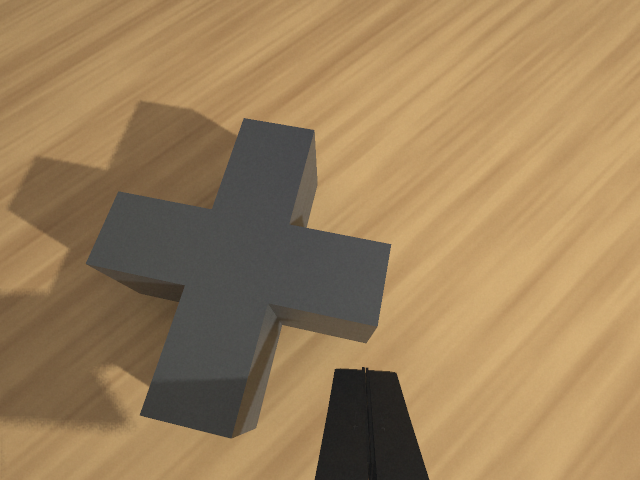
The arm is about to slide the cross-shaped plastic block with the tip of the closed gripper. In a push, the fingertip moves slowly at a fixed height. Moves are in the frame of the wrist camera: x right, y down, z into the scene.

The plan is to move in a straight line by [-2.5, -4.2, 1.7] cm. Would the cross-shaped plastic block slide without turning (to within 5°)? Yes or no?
No

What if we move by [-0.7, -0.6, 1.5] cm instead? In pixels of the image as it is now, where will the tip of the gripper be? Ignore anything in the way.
[332, 339]

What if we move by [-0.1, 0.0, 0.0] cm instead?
[358, 380]

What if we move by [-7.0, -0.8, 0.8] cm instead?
[103, 339]

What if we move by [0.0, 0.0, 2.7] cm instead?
[354, 350]

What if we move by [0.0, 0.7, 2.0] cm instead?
[356, 378]

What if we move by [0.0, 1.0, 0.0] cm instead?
[363, 418]

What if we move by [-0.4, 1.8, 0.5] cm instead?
[347, 444]
